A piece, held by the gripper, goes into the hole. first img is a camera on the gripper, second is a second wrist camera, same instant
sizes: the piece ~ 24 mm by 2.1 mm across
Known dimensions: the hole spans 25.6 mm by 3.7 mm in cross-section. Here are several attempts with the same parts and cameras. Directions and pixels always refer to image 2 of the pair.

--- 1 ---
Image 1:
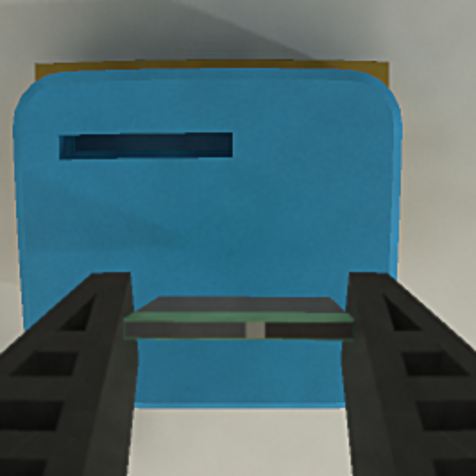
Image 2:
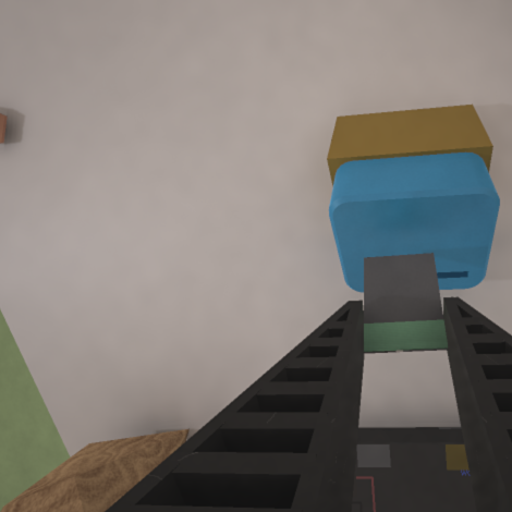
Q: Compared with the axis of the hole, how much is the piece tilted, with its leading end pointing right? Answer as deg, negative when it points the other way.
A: -1
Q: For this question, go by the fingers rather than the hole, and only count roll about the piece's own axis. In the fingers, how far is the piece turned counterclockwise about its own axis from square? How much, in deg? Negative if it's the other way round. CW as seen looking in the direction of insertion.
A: 0
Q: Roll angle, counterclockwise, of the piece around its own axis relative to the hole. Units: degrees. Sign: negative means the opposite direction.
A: 0

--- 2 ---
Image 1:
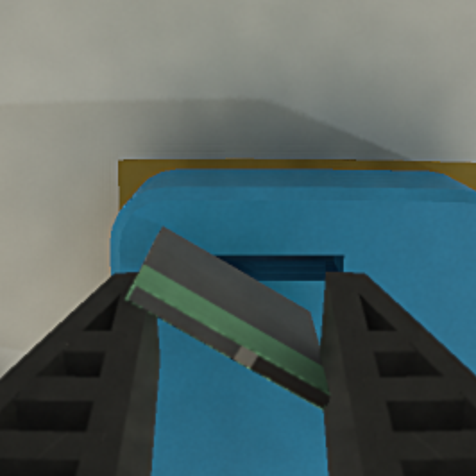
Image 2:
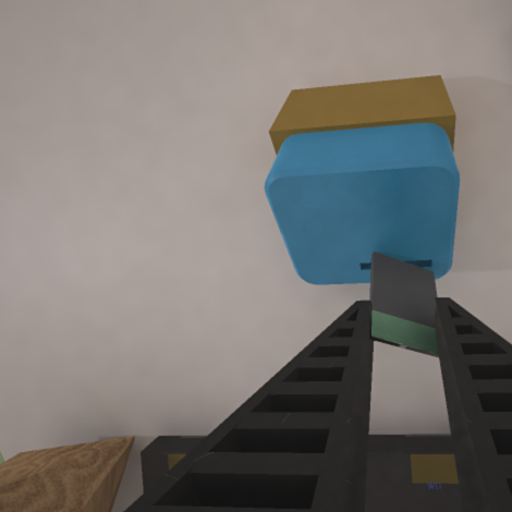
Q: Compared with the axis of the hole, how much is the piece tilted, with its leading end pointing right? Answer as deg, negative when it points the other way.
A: 0
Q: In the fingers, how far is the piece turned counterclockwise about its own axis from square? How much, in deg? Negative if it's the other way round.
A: -31
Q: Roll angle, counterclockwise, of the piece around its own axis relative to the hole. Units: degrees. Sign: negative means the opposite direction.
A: -31
